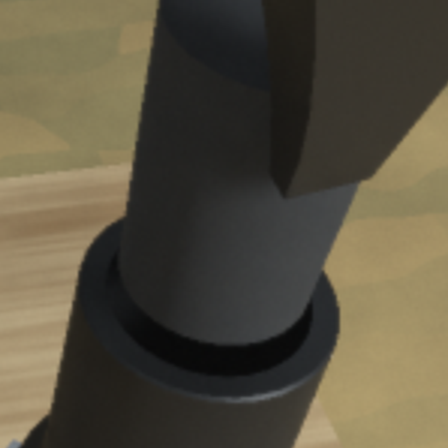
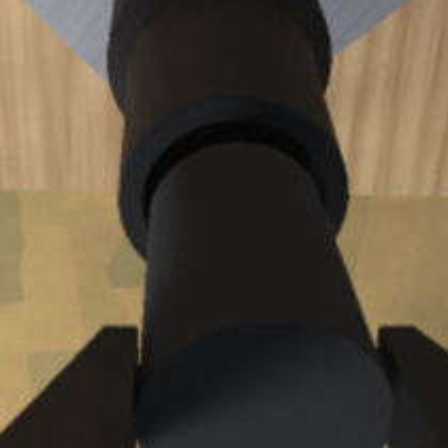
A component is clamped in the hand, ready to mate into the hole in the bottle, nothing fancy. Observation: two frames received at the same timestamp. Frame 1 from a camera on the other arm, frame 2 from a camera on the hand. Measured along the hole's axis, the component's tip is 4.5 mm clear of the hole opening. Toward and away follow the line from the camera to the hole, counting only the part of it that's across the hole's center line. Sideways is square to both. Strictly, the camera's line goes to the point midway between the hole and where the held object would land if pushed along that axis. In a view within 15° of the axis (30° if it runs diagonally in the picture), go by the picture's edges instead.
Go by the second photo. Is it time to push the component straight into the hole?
Yes. It's lined up and straight, so push it straight in.

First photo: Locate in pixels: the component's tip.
[213, 271]

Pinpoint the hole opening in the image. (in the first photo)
[208, 294]

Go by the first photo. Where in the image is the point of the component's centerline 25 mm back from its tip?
[257, 119]

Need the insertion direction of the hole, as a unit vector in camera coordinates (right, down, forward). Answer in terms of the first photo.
[-0.02, 0.68, 0.73]

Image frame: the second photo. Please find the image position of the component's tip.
[235, 218]

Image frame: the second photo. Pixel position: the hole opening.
[233, 202]

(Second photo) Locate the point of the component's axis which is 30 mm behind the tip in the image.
[255, 361]

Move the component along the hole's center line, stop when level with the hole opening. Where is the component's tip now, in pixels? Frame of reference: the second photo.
[233, 201]

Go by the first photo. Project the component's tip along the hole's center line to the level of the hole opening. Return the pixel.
[206, 294]
